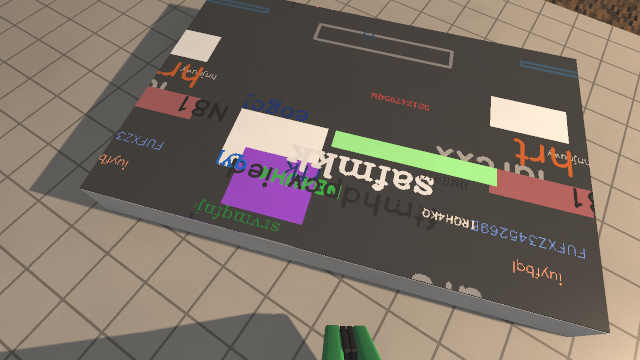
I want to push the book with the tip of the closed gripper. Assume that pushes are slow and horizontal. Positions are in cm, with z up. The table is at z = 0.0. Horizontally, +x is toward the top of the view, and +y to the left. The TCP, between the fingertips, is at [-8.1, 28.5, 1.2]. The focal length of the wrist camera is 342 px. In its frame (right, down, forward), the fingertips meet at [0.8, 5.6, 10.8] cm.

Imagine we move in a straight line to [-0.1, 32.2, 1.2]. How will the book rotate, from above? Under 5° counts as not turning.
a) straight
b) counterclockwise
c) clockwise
c
